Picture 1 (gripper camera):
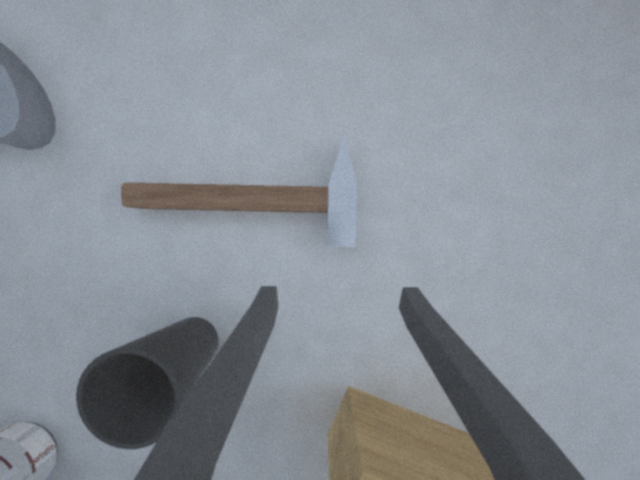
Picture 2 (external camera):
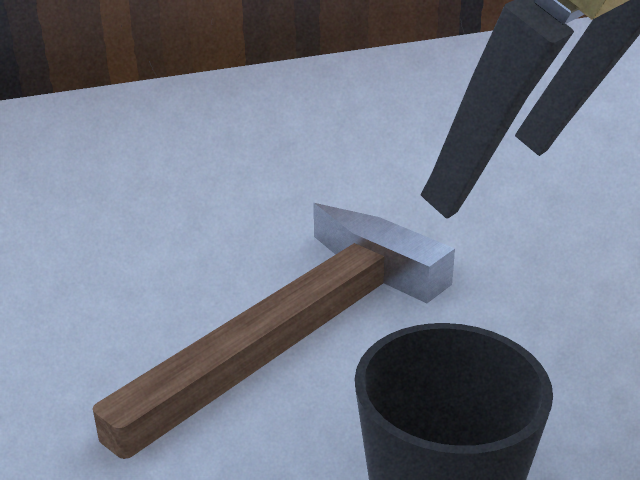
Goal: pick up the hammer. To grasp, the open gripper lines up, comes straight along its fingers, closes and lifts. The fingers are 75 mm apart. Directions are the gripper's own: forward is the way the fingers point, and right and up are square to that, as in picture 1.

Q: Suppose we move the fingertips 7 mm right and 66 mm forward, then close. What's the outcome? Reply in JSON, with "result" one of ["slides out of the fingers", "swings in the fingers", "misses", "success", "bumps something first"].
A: {"result": "misses"}

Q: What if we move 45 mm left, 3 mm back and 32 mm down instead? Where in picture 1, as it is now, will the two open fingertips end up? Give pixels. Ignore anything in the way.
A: (213, 336) and (326, 337)

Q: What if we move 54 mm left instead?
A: (189, 296) and (311, 297)
